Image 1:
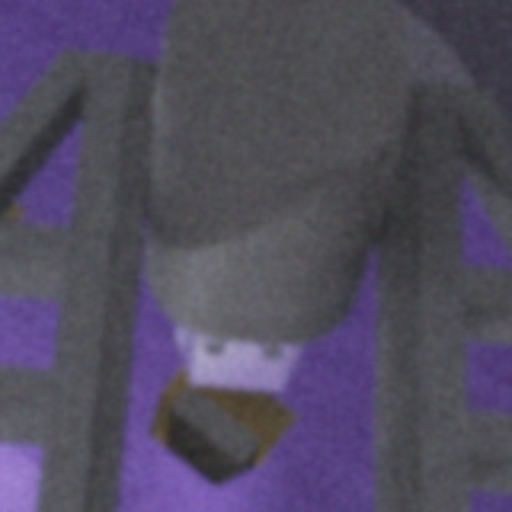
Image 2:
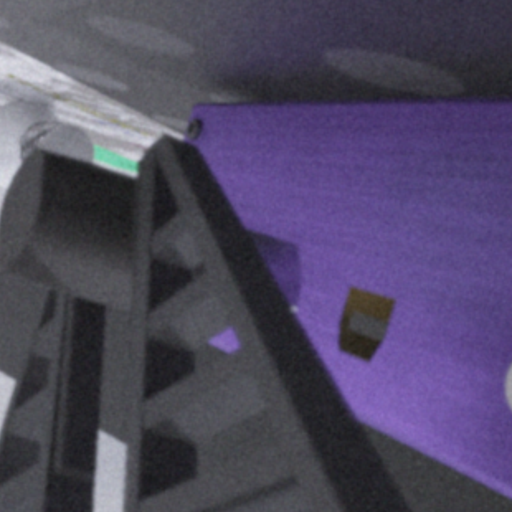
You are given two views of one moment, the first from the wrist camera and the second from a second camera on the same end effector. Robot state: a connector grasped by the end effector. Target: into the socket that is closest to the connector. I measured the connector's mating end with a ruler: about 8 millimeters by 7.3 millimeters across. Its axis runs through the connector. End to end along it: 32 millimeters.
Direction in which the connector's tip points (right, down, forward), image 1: [-0.03, 0.57, 0.82]
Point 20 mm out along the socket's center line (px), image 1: (240, 288)
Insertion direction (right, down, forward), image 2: [0.90, 0.31, 0.31]
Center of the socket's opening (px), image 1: (216, 419)
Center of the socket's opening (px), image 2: (362, 324)
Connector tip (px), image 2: (280, 288)
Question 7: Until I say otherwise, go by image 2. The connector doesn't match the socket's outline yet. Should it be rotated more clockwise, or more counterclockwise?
It should be rotated more clockwise.
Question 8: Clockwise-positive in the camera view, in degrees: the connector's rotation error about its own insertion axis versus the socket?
-34.3°
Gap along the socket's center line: 11.8 mm
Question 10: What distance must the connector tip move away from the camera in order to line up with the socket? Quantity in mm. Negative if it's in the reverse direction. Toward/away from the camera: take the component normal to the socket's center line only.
0.0
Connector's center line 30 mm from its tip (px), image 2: (36, 215)
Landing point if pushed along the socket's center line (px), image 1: (225, 408)
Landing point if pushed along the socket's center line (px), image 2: (365, 315)
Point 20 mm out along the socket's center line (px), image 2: (216, 278)
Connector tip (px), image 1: (239, 334)
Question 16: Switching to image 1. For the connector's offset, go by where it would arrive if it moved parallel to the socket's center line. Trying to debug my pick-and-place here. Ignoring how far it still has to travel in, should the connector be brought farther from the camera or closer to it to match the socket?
Closer
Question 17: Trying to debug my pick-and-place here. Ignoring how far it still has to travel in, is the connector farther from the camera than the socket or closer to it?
Farther
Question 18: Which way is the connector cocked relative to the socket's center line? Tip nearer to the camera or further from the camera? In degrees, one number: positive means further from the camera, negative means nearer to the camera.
0.7
